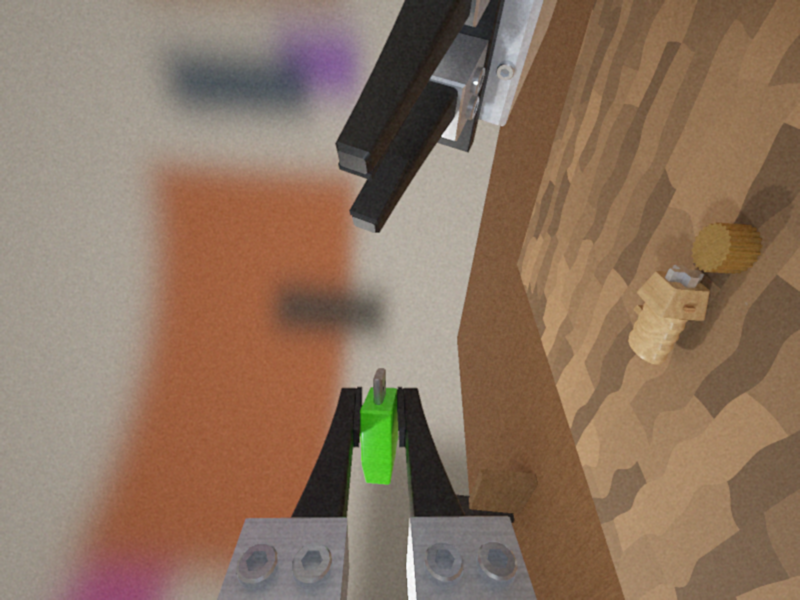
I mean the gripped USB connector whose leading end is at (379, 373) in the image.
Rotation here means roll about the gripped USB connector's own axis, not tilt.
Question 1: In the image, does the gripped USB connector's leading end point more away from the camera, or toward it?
Toward
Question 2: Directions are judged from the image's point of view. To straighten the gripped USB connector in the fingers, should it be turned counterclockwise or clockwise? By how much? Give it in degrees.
Counterclockwise, 9°
